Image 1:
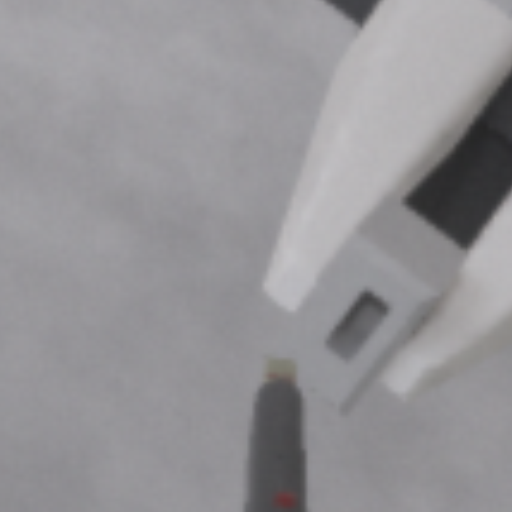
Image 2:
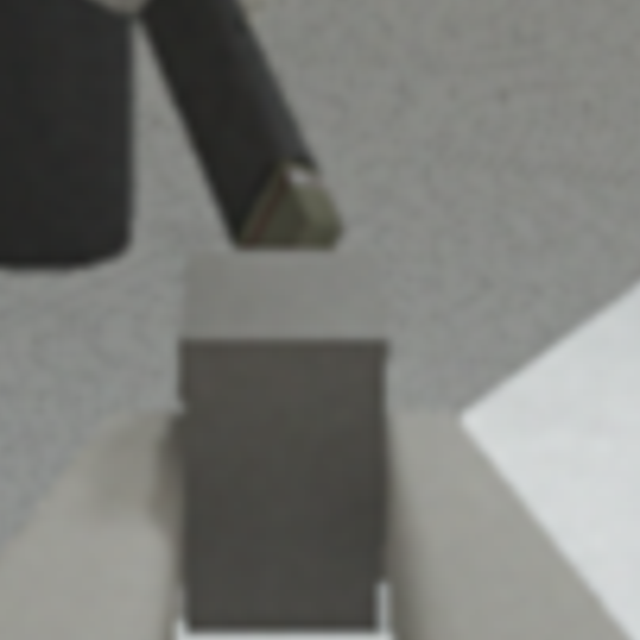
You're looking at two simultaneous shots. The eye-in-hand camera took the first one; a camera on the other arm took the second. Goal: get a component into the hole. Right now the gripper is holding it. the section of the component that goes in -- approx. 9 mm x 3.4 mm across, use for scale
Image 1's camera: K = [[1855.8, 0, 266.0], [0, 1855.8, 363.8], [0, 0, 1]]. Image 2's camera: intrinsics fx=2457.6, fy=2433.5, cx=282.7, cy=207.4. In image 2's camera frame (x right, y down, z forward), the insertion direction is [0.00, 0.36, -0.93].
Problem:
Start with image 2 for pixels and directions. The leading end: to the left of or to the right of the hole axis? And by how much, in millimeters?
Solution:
2.3 mm right
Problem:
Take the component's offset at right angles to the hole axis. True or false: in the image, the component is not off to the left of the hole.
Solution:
True
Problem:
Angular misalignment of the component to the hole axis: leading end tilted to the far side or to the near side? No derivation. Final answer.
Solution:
Far side
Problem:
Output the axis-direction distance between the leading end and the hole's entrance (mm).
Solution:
21.6
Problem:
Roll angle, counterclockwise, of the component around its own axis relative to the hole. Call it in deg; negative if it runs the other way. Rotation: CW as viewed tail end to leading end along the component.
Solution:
25
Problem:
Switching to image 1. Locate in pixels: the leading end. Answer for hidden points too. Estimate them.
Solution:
x=275, y=394
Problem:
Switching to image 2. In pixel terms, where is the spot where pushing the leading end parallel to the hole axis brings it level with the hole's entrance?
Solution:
x=304, y=389
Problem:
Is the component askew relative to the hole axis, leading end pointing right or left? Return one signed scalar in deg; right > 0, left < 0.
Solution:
14
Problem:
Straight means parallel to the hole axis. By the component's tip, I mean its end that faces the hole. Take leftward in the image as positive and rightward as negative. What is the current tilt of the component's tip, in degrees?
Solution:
-14°
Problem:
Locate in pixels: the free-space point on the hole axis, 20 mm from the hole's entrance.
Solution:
x=272, y=257
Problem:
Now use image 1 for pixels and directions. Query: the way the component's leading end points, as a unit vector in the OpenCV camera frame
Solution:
[0.01, -0.35, 0.94]
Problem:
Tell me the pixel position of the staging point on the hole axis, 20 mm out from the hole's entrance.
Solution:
x=304, y=390
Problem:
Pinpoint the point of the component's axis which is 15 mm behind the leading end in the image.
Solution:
x=275, y=447
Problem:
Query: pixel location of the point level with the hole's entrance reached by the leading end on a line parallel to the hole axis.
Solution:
x=334, y=324
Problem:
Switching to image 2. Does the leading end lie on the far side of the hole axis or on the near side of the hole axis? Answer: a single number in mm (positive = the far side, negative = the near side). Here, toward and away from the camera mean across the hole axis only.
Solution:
1.8
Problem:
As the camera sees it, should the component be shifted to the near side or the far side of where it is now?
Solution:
the near side
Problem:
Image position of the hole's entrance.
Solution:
x=271, y=366
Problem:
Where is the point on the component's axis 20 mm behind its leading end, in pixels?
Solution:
x=242, y=134
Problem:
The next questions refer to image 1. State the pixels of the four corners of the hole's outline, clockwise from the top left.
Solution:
x=365, y=287, x=392, y=307, x=349, y=364, x=322, y=344
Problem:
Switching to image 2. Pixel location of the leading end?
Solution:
x=302, y=270
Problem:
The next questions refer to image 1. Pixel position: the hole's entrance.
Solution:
x=357, y=326
